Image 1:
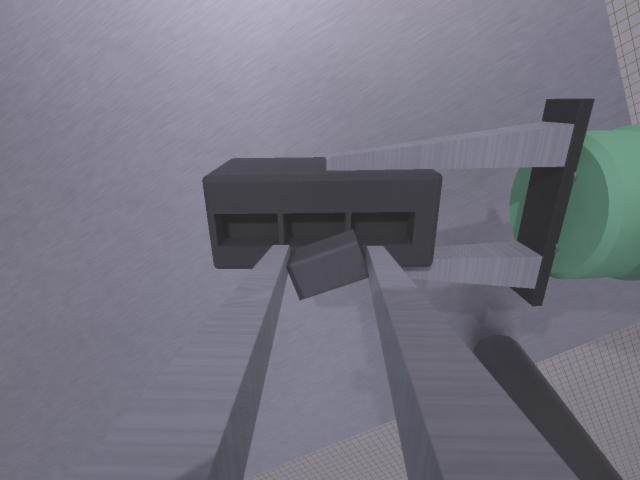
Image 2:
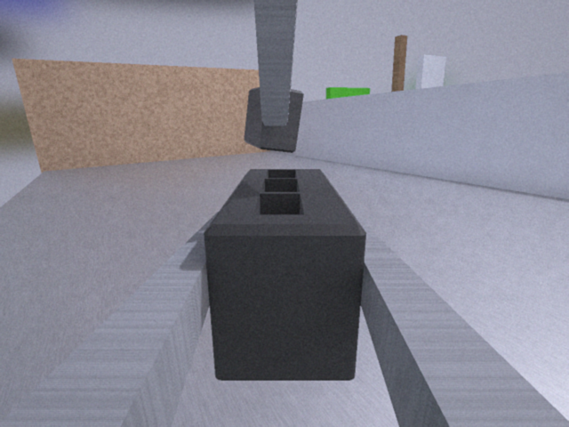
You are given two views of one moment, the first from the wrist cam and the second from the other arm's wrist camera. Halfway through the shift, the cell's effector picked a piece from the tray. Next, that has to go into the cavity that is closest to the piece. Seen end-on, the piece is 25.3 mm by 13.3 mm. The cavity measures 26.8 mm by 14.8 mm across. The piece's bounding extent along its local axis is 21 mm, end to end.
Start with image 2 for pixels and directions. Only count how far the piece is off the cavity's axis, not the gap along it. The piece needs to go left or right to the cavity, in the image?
Right
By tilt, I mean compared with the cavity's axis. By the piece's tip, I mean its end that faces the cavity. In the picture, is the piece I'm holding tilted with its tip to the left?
Yes
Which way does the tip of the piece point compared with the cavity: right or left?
Left
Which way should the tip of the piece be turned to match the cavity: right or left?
Right
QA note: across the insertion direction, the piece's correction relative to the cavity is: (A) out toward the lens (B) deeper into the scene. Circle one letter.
B
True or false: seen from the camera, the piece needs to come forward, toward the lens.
False
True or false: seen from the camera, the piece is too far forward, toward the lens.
True
